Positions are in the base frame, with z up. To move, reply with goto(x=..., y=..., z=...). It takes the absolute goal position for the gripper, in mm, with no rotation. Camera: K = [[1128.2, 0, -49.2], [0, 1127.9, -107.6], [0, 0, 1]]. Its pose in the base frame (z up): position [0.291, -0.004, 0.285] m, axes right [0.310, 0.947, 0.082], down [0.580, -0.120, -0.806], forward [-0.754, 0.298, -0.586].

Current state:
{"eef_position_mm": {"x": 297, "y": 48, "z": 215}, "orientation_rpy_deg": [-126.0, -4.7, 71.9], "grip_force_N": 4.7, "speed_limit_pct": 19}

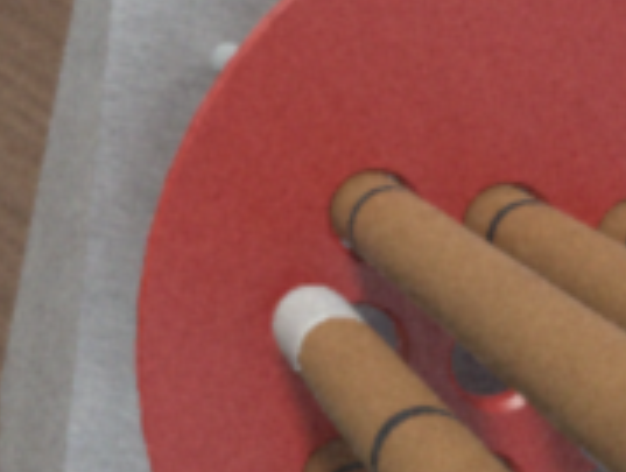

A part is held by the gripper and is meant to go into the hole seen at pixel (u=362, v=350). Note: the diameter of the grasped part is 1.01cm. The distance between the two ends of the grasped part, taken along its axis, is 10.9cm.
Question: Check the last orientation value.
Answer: [-126.0, -4.7, 71.9]
